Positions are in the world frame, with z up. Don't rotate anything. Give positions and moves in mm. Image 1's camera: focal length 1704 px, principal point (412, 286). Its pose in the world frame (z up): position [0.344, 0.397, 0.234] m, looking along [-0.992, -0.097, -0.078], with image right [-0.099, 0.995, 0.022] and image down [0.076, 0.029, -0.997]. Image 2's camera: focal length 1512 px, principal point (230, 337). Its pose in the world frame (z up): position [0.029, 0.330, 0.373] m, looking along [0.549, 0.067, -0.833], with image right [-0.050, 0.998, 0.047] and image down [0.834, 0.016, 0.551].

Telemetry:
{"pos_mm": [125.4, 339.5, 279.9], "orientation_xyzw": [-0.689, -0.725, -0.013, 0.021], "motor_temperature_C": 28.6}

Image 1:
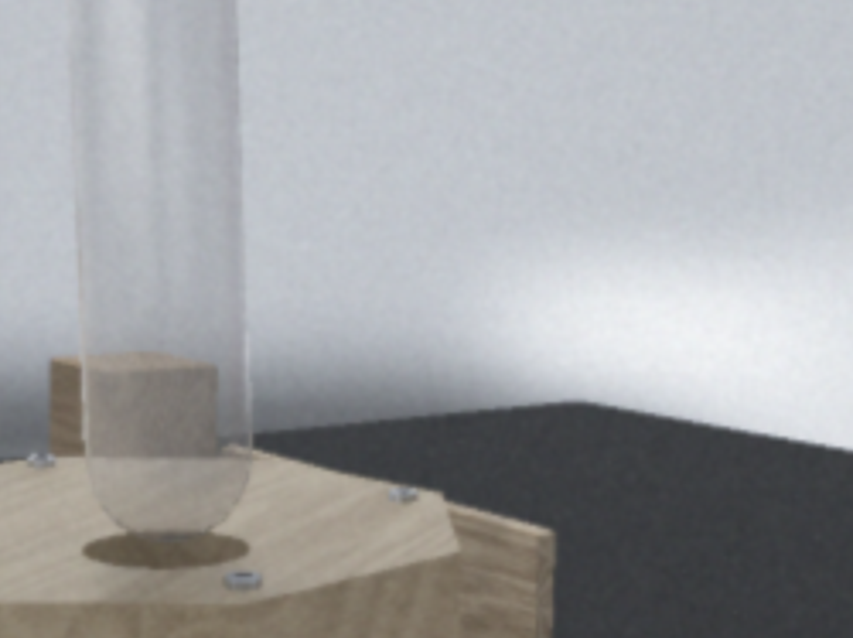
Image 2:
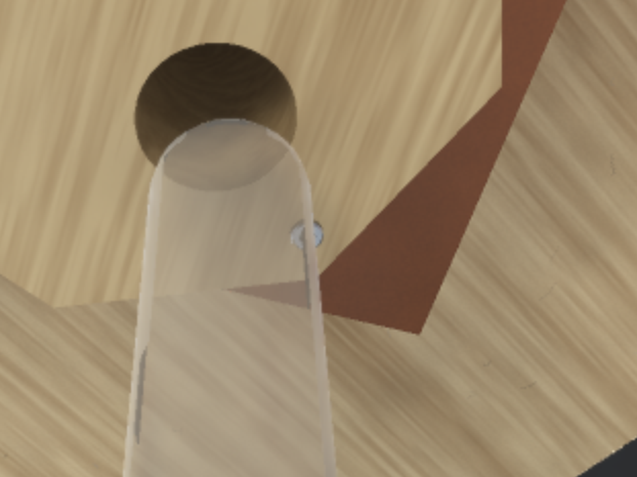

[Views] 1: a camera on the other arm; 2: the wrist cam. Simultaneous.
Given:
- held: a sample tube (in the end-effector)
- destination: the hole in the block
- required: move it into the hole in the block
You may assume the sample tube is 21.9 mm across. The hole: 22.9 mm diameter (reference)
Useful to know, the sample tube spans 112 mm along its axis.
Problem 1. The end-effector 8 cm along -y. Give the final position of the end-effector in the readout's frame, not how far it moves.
[125.4, 259.5, 279.9]
